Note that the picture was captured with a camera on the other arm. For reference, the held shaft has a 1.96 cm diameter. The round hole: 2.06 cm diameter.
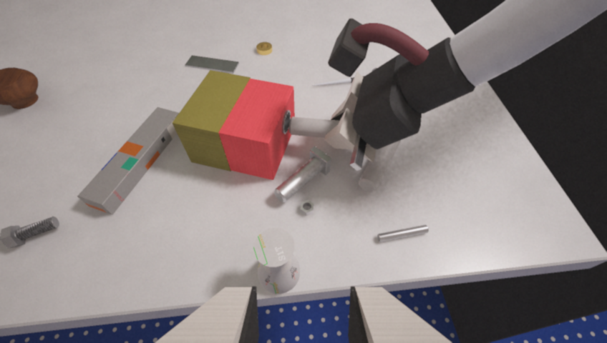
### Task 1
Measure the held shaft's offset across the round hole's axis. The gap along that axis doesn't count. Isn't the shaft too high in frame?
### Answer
No

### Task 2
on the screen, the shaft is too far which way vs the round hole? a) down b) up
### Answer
a

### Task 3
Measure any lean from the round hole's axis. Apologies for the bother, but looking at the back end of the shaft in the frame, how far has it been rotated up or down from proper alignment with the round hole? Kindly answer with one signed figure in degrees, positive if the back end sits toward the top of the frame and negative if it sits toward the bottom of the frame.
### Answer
+6°
